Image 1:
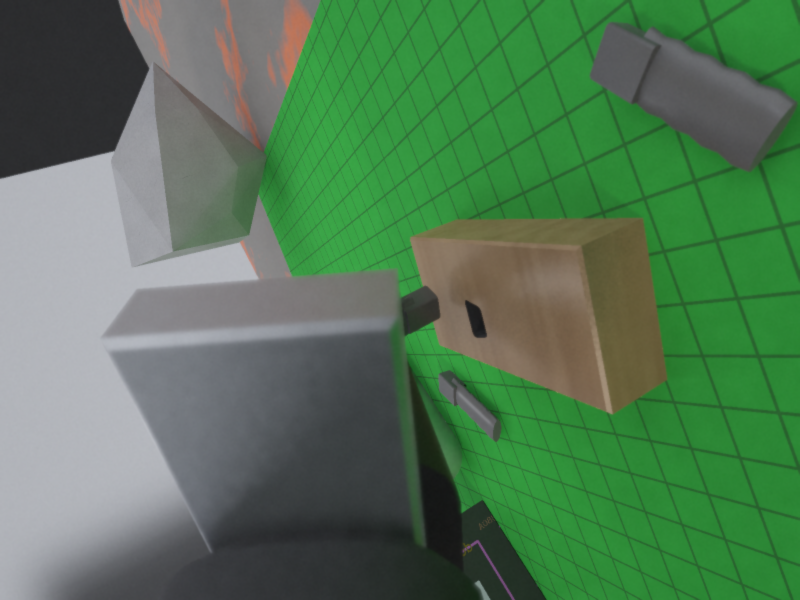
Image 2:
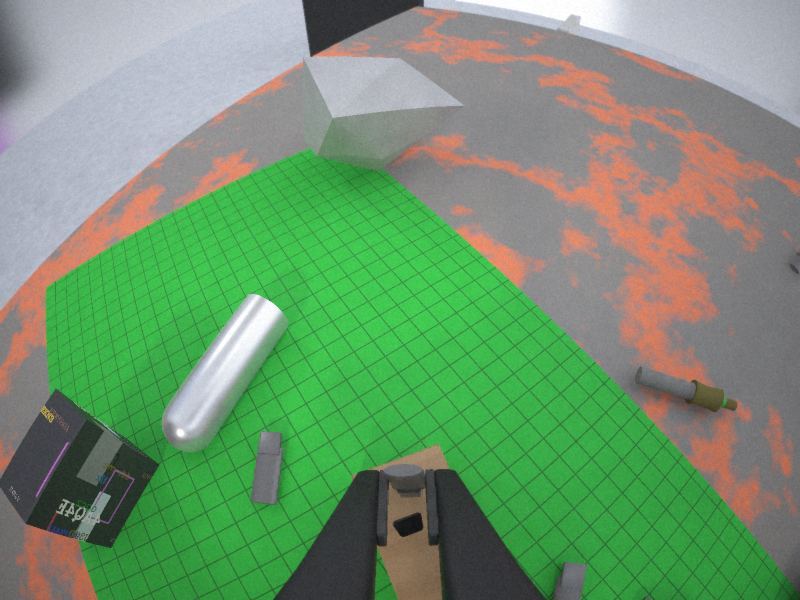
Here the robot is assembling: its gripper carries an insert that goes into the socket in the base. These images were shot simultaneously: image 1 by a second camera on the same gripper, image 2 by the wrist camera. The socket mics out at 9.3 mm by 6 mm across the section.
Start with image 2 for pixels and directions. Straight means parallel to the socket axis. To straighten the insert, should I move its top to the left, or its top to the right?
Top to the right
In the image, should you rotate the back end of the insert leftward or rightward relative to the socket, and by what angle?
Rightward, 4°
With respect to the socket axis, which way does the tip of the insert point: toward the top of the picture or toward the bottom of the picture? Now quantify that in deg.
up, 1 degree
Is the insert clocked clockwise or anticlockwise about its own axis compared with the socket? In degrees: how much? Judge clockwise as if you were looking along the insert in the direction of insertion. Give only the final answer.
clockwise, 20 degrees
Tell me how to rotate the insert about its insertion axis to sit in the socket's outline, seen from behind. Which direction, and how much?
Counterclockwise, 20 degrees
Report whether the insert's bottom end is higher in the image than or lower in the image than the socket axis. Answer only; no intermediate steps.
higher
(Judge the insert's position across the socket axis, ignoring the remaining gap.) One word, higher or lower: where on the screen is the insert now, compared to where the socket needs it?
higher
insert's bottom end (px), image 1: [433, 303]
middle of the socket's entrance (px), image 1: [476, 320]
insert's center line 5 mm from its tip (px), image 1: [415, 312]
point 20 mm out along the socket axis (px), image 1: [399, 356]
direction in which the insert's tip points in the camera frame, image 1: [0.84, -0.42, 0.35]
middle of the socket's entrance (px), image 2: [409, 525]
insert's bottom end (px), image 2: [410, 489]
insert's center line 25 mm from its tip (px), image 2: [403, 471]
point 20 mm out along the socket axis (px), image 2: [408, 517]
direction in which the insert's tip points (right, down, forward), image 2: [0.10, 0.59, 0.80]
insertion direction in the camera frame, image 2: [0.03, 0.60, 0.80]
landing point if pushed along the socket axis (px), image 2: [411, 492]
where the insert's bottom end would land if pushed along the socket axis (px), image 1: [448, 296]
